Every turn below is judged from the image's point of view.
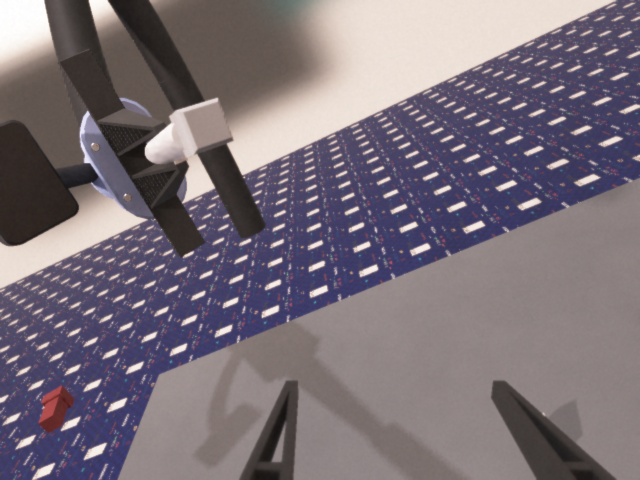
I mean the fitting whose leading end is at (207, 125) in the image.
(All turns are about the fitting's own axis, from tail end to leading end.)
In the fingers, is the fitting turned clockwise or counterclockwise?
Clockwise

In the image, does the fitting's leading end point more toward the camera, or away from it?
Toward
